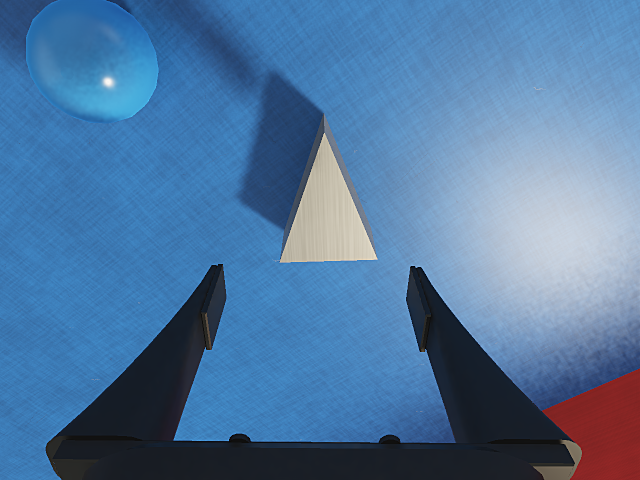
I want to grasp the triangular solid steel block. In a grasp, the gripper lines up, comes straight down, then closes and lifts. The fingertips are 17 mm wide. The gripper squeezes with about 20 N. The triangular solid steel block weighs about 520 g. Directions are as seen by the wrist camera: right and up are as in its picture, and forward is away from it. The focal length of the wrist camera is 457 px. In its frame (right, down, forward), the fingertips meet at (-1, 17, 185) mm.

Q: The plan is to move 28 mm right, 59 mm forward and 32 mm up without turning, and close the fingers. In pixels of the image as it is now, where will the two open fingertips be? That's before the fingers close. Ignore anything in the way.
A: (299, 210) and (438, 212)

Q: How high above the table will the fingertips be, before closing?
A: 25 mm

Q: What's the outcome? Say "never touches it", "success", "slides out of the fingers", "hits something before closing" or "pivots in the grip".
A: hits something before closing

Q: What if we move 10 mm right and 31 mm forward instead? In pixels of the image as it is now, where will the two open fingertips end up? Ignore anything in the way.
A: (260, 275) and (416, 276)

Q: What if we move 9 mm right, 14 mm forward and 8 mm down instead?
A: (251, 297) and (421, 299)

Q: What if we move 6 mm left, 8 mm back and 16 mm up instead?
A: (204, 242) and (396, 244)

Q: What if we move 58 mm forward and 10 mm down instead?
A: (247, 289) and (386, 291)
